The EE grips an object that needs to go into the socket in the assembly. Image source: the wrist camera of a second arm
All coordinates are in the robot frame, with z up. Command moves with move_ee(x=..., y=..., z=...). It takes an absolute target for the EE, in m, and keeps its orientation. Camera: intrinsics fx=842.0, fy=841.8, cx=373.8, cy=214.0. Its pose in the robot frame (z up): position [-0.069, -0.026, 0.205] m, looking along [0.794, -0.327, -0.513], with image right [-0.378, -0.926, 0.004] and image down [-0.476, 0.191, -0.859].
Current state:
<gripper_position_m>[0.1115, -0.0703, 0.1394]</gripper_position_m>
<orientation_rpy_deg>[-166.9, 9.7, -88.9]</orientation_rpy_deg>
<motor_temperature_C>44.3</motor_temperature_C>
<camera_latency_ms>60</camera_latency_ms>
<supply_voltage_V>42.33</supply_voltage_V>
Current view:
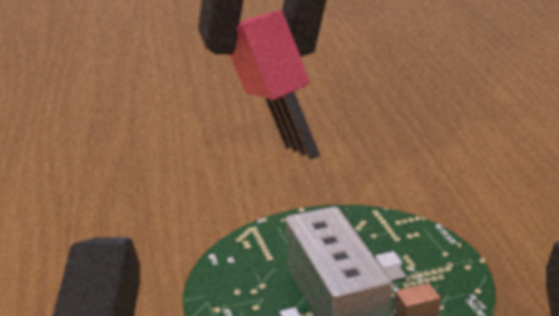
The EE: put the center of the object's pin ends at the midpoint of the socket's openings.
move_ee(x=0.1112, y=-0.0781, z=0.1108)
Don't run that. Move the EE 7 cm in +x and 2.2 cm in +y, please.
move_ee(x=0.1815, y=-0.0483, z=0.1394)
